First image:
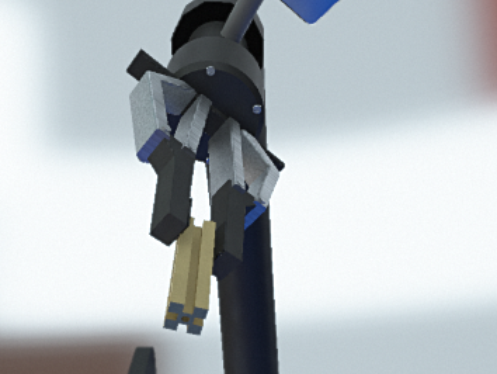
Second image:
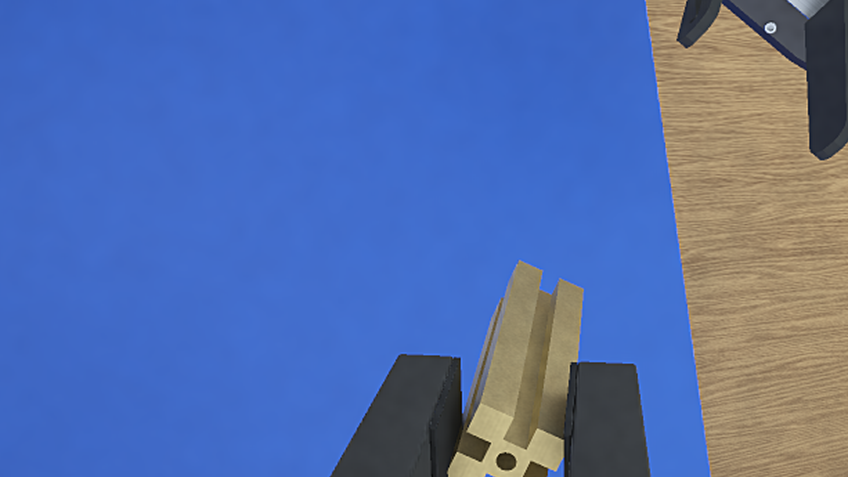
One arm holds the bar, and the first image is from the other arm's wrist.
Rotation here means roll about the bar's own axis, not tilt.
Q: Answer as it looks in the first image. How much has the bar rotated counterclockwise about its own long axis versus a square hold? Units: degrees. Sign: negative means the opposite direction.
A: 24
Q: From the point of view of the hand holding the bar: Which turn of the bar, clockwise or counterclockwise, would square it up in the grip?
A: counterclockwise
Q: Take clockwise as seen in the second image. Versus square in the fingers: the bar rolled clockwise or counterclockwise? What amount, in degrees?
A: clockwise, 24 degrees
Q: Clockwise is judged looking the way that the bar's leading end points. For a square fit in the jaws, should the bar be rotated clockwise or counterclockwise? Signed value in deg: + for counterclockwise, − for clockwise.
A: 24
